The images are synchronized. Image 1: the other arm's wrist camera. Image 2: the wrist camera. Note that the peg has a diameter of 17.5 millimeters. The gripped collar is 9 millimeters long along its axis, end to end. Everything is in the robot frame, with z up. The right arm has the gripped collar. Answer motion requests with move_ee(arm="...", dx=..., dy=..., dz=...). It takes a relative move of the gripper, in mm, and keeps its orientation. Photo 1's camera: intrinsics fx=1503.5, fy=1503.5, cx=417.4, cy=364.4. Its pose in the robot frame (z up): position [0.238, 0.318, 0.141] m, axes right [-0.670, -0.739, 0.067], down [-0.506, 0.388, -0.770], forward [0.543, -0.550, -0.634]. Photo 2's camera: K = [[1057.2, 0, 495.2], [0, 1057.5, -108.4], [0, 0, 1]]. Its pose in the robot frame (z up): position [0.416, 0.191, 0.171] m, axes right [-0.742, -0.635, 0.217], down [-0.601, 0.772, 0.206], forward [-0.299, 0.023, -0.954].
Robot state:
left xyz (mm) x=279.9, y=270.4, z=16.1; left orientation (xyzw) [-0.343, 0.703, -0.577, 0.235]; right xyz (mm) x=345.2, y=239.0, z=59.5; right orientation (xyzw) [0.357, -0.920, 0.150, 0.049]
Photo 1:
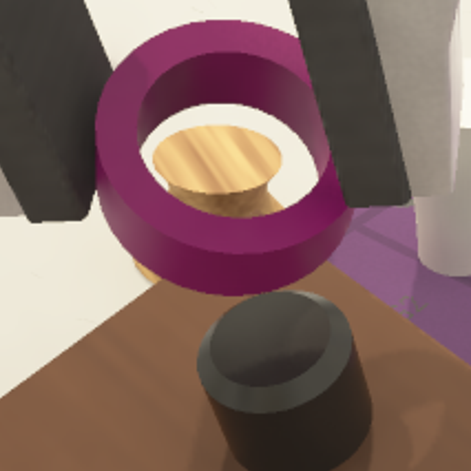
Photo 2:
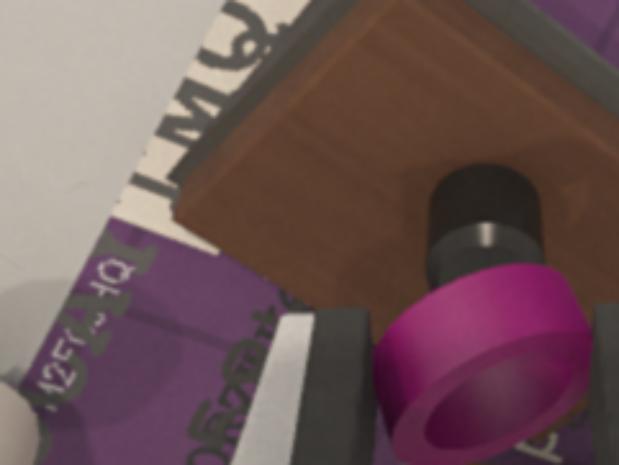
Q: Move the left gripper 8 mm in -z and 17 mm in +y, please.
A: move_ee(arm="left", dx=0.0, dy=17.0, dz=-8.0)

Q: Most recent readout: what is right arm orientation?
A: [0.357, -0.920, 0.150, 0.049]
